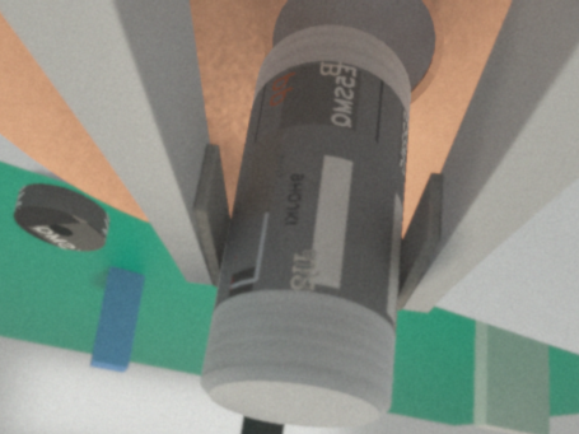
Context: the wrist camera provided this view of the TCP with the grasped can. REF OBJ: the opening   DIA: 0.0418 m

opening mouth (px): (351, 57)
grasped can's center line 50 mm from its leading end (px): (310, 272)
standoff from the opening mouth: 13.8 mm
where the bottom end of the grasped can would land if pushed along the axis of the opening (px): (337, 50)

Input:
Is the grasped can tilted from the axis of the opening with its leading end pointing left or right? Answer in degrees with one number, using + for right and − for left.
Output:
1.2

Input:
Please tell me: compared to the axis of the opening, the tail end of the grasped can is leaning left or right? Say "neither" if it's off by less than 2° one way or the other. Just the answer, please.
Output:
neither

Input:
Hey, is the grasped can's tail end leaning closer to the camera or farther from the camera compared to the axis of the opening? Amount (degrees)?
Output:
closer, 4.3°

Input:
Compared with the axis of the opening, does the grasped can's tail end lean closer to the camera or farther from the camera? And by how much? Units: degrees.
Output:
closer, 4.3°

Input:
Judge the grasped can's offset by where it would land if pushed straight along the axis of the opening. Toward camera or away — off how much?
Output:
1.8 mm toward the camera.
